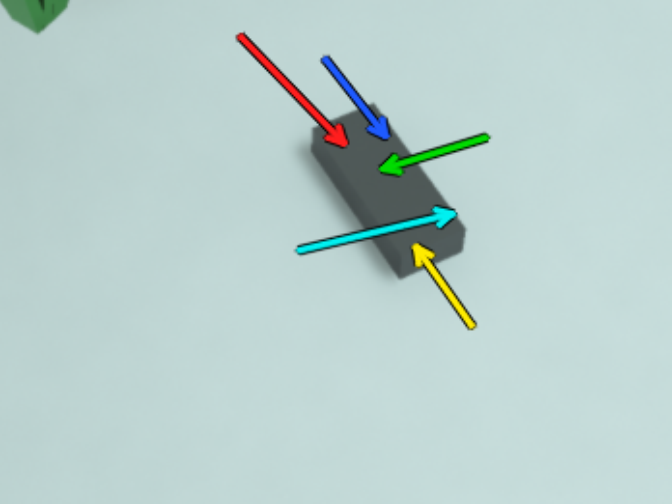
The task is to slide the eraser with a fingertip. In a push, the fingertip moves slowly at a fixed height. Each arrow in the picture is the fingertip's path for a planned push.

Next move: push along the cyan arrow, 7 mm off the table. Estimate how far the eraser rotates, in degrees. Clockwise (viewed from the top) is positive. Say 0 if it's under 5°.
-49
